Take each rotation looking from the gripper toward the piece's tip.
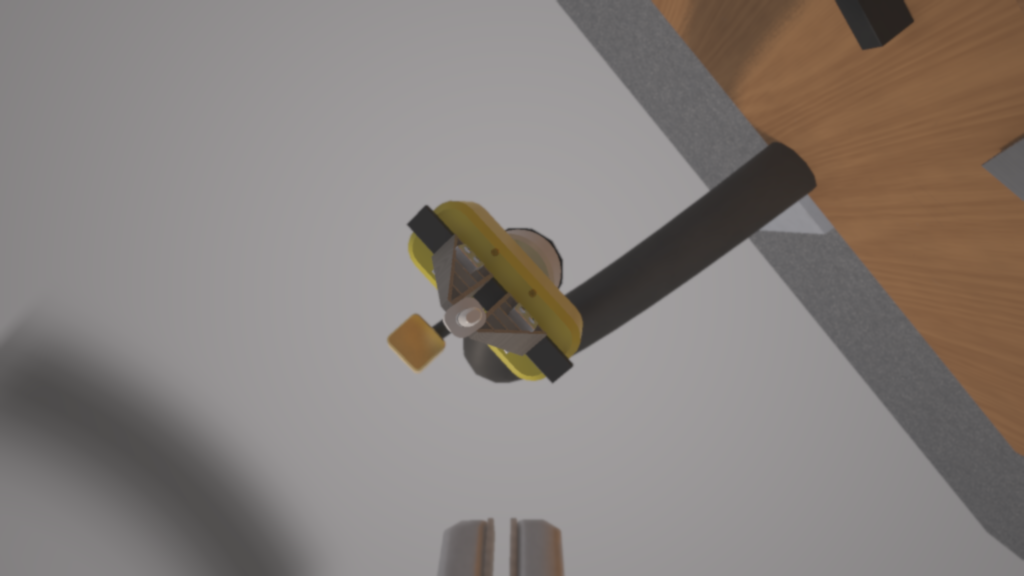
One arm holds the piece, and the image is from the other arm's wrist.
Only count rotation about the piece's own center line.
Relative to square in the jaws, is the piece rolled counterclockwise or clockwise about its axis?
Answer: Counterclockwise

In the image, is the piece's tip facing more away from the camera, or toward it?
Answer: Toward
